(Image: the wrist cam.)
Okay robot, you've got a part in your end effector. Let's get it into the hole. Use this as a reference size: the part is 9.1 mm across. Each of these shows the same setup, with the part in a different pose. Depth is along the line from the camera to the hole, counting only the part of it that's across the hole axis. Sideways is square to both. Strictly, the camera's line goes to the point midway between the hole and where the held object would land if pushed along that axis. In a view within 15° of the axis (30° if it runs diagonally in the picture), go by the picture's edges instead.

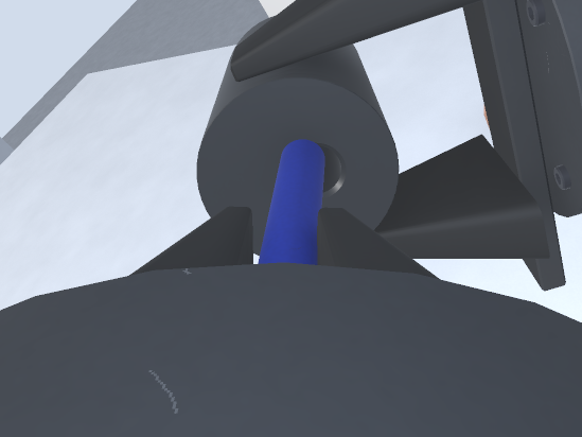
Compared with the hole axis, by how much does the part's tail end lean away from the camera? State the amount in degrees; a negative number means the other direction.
2
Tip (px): (302, 159)
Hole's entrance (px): (314, 172)
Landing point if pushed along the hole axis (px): (302, 154)
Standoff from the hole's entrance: 2.8 mm

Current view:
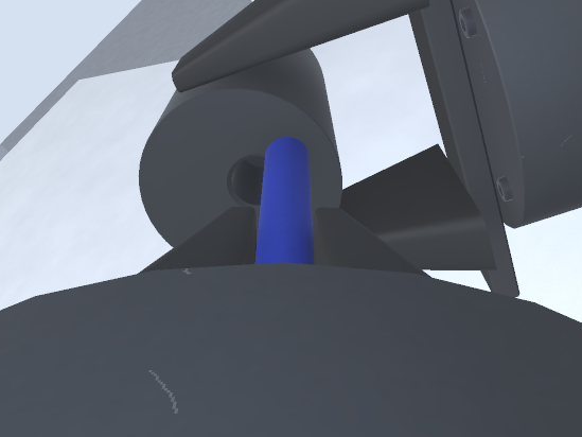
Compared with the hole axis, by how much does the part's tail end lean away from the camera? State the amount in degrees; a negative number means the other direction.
4
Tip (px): (287, 157)
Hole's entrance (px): (258, 183)
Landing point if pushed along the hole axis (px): (287, 156)
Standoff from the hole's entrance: 0.4 mm

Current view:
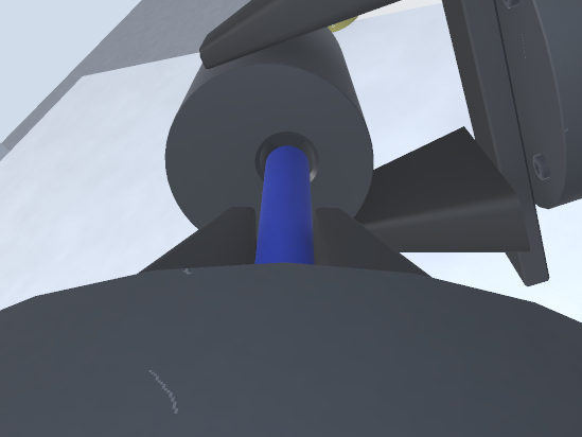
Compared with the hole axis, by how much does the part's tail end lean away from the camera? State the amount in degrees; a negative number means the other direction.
0
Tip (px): (287, 166)
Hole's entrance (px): (287, 162)
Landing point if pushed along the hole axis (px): (287, 166)
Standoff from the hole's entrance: 0.2 mm

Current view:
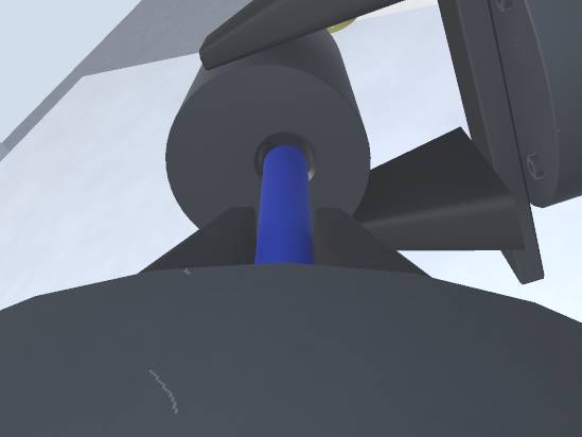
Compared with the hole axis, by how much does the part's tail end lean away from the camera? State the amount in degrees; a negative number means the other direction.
0
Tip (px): (285, 166)
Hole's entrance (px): (285, 161)
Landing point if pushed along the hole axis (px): (285, 161)
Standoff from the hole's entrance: 2.1 mm

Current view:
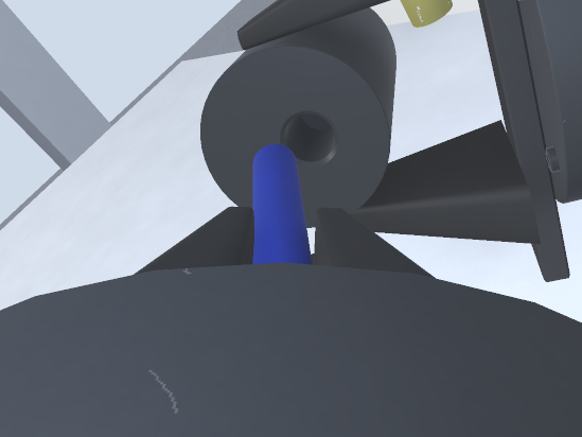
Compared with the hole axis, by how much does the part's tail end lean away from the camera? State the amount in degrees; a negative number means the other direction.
-5
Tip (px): (274, 164)
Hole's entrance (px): (309, 139)
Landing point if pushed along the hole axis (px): (286, 141)
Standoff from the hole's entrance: 12.6 mm

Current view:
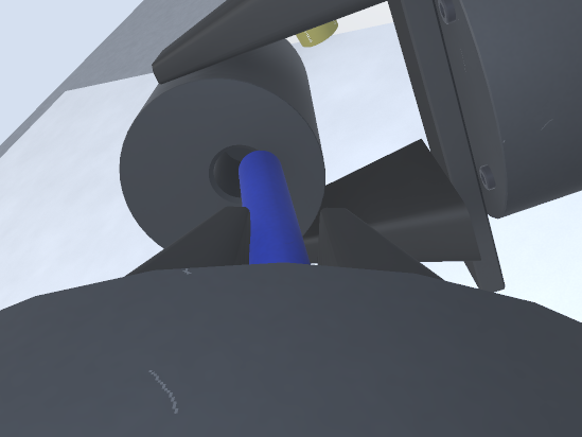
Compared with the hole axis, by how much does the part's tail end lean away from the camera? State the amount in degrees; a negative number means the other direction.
-1
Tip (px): (260, 171)
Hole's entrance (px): (240, 175)
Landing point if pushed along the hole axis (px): (260, 170)
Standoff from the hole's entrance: 0.6 mm

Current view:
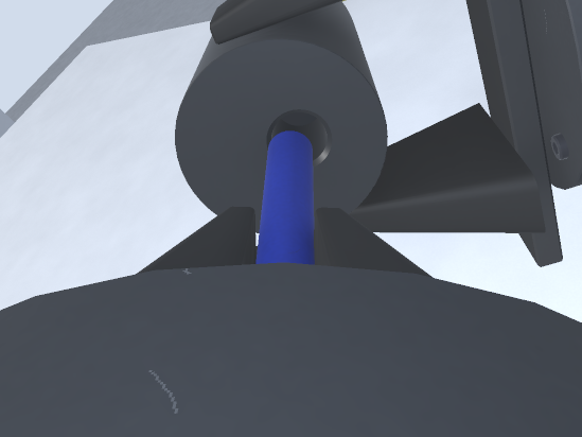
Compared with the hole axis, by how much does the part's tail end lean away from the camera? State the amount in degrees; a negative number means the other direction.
3
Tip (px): (290, 151)
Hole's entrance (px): (299, 140)
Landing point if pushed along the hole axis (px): (290, 149)
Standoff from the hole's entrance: 0.7 mm

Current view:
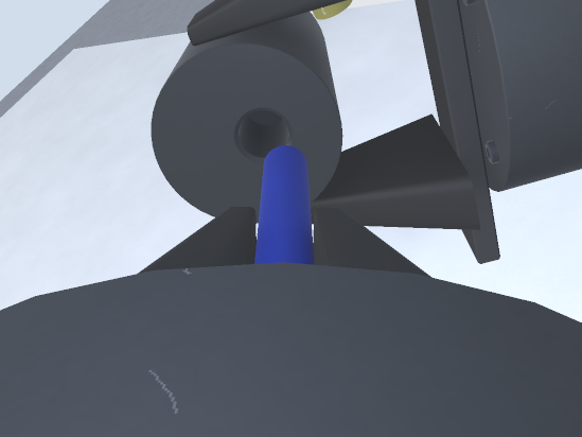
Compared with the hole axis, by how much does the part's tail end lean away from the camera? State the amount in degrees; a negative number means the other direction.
-1
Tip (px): (285, 166)
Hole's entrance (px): (263, 136)
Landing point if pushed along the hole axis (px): (286, 141)
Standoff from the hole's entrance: 13.1 mm
